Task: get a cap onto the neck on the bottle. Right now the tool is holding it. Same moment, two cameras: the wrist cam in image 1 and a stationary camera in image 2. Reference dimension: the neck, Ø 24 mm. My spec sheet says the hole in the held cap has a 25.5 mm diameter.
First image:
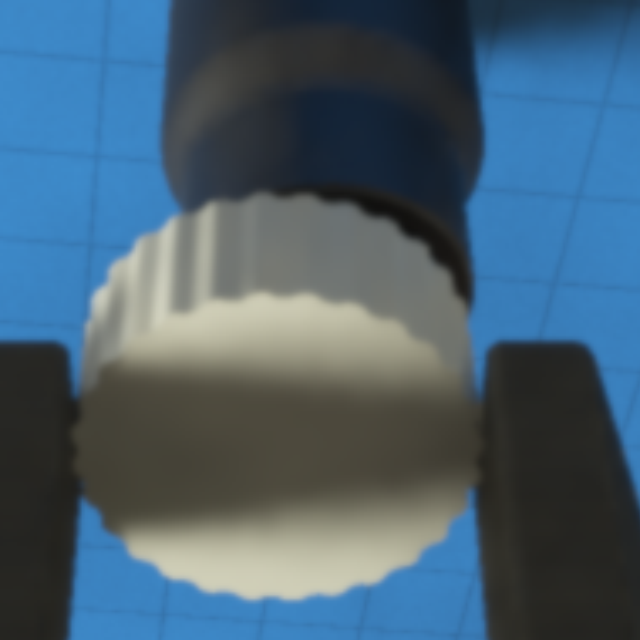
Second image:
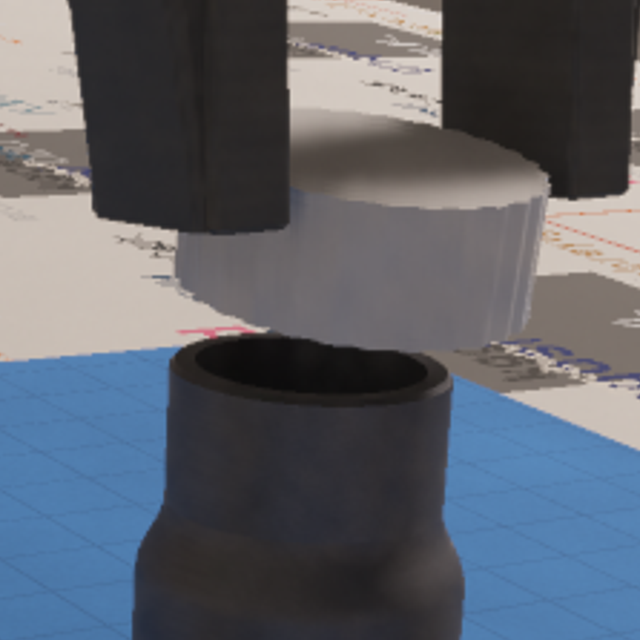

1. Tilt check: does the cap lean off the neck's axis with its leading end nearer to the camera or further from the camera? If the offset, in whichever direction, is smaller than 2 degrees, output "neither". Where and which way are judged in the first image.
Further

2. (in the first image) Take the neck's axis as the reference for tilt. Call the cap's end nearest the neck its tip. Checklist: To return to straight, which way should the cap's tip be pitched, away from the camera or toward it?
The tip should be pitched 6° toward the camera.

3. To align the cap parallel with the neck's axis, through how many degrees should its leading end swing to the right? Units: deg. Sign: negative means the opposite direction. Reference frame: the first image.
0
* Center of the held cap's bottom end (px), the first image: (277, 350)
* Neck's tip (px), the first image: (326, 298)
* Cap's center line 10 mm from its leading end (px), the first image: (277, 439)
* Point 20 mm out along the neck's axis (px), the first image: (332, 495)
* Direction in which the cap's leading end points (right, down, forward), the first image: [0.01, -0.52, 0.86]
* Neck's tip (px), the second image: (311, 364)
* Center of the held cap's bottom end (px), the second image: (351, 292)
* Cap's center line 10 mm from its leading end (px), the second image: (367, 175)
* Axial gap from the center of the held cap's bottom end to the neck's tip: 0.58 cm
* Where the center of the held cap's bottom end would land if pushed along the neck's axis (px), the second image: (347, 359)
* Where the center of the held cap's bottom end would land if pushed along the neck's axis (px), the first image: (277, 297)

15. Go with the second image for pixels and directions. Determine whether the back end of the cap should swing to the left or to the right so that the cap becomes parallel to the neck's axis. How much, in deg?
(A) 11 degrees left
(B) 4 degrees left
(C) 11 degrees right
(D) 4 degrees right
B

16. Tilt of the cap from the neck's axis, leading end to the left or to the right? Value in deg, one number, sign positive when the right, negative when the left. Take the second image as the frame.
-4

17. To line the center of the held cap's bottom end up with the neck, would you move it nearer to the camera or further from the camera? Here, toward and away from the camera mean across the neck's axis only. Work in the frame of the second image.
Nearer

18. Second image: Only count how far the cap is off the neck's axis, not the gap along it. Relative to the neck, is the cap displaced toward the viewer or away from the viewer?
Away from the viewer
